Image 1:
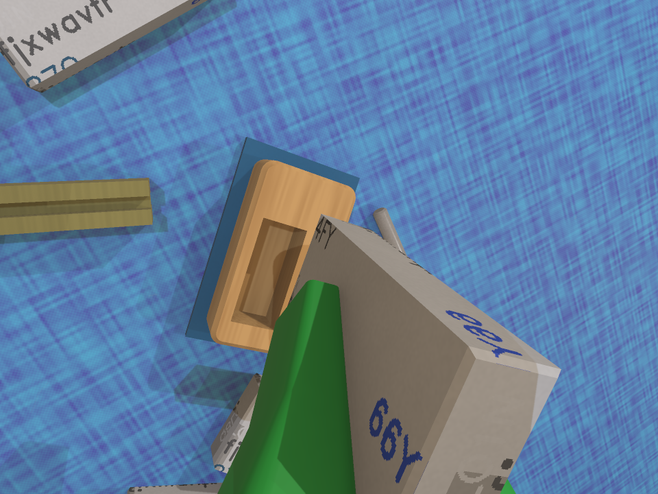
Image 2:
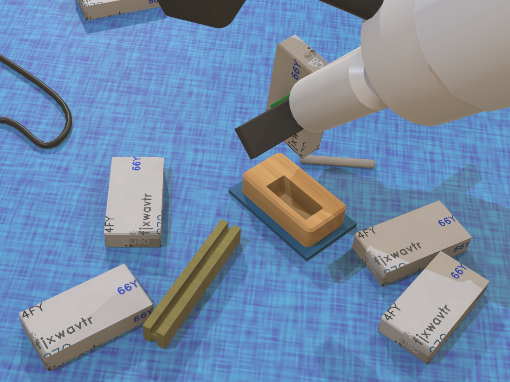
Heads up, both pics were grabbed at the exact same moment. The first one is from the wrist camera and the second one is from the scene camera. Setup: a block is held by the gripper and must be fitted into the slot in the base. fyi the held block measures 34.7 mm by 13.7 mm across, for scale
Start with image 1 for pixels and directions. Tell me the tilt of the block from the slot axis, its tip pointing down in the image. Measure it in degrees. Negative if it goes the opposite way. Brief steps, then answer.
Tip at (321,285)
50 mm back along its center line: (401,402)
If it were straight, that would be at (424,373)
The difference has a component of 26.8 px down in the image
At about 6.0 px/mm, that's 26.8 / 6.0 = 4.5 mm
Its rear end leans asin(4.5 / 50) = 5° that way, so its tip points up in the image
So: -5
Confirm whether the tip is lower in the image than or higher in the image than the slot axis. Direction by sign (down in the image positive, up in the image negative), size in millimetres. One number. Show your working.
Tip at (321,285), slot at (269,275)
Gap along the axis ≈ 46.2 mm
Pushed straight in, it lands at (278,249)
Its miss has a component of 25.6 px up in the image
Scale that way ≈ 2.85 px/mm
Offset = 25.6 / 2.85 = 9.0 mm
So: -9.0
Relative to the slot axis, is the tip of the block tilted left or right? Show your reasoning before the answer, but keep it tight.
Tip at (321,285)
50 mm back along its center line: (401,402)
If it were straight, that would be at (424,373)
The difference has a component of 21.3 px left
At about 5.89 px/mm, that's 21.3 / 5.89 = 3.6 mm
Its rear end leans asin(3.6 / 50) = 4° that way, so its tip points right
So: right
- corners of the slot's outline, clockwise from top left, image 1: (263,217), (307,230), (274,330), (230,321)
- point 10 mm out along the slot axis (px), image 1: (275,283)
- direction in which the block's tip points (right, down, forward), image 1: [-0.26, -0.28, 0.92]
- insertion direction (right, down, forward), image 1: [-0.33, -0.19, 0.92]
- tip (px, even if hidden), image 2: (291,136)
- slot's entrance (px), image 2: (294,197)
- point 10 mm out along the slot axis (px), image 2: (295,186)
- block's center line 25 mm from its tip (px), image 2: (296,109)
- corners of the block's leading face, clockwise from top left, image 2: (265,124), (280,115), (316,149), (302,158)
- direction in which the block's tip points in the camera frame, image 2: [-0.10, 0.59, 0.80]
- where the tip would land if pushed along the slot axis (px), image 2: (284,188)
